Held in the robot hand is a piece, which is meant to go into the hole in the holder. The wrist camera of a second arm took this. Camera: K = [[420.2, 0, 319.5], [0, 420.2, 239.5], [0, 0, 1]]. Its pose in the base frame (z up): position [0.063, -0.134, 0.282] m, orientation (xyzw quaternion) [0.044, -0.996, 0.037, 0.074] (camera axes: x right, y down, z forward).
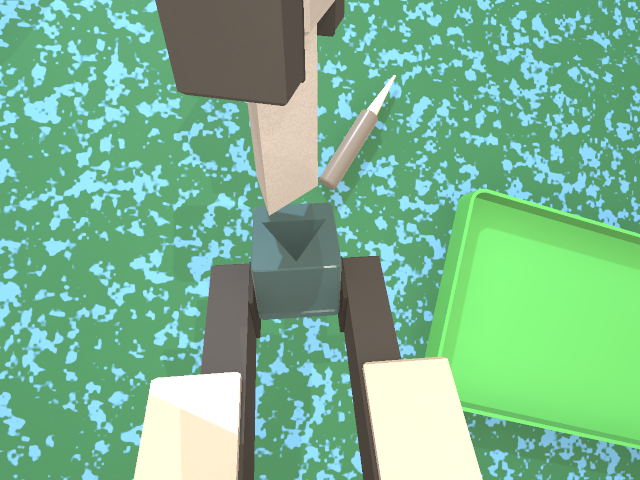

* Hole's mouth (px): (294, 233)
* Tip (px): (281, 191)
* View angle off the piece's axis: 53°
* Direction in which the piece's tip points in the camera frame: [0.00, 0.72, 0.69]
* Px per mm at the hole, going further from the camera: 2.3
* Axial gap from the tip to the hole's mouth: 10.7 mm
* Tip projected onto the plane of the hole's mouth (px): (283, 219)
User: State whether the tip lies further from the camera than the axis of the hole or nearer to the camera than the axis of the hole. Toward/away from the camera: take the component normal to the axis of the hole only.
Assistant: Further
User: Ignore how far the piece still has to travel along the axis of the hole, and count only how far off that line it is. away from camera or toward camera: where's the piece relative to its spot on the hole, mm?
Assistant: away from camera, 6.9 mm
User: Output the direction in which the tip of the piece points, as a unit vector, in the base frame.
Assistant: [-0.17, 0.66, -0.73]
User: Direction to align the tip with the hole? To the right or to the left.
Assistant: Right
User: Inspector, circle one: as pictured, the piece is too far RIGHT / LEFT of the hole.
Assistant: Left
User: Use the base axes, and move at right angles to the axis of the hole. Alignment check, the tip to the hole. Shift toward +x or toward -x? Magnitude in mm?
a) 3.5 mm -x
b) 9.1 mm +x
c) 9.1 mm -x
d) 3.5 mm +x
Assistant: a
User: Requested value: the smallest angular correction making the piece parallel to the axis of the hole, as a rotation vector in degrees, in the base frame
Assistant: [0, 0, 0]
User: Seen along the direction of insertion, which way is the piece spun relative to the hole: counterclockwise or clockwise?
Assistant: It's spun clockwise.
